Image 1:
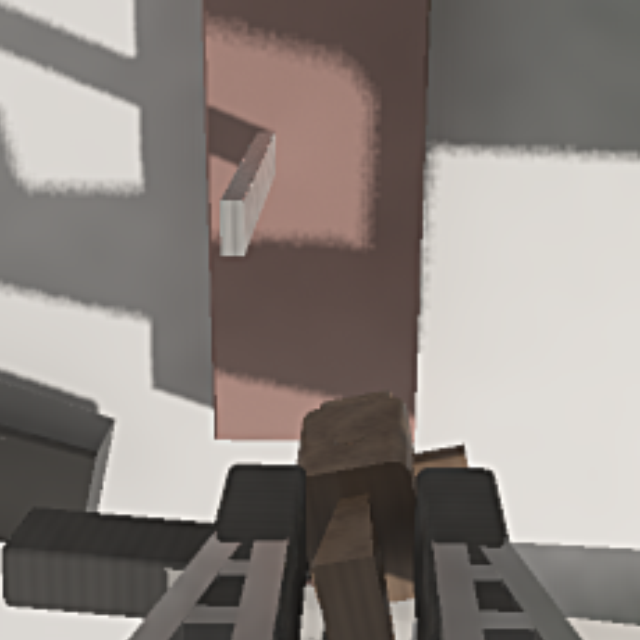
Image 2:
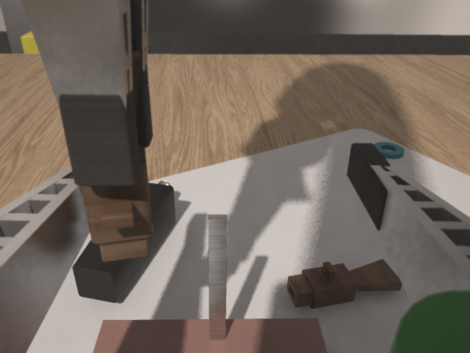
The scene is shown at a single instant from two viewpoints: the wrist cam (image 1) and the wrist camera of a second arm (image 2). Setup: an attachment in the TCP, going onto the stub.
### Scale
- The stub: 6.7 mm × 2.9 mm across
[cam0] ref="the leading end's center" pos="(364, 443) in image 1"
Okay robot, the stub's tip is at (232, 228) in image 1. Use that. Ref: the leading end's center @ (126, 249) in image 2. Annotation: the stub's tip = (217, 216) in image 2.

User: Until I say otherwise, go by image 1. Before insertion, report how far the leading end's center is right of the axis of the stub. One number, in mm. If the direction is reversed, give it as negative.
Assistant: 21.0
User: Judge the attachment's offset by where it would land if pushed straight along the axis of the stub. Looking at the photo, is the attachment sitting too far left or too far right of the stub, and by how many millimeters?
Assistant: Too far right, 21.0 mm
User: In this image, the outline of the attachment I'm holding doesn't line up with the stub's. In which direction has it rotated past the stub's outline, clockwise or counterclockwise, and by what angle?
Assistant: Counterclockwise, 12°.
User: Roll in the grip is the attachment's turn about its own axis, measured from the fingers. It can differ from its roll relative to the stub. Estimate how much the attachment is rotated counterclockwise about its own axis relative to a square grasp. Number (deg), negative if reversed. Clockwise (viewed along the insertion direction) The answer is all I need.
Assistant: 12
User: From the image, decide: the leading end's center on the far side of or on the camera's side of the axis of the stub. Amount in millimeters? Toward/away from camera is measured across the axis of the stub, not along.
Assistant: 24.2 mm to the far side
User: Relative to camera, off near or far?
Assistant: Far
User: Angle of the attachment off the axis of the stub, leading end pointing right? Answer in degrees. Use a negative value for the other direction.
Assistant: 0
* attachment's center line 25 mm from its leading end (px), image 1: (363, 517)
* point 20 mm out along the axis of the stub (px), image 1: (215, 265)
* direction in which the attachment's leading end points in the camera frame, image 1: [0.01, -0.44, 0.90]
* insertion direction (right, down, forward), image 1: [0.01, -0.44, 0.90]
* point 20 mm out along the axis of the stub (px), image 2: (218, 164)
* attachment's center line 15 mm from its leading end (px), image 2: (120, 207)
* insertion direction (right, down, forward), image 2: [-0.02, 0.87, 0.49]
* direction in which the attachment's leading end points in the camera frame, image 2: [-0.02, 0.87, 0.49]
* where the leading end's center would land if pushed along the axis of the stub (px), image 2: (126, 249)
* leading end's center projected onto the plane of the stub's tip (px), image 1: (364, 442)
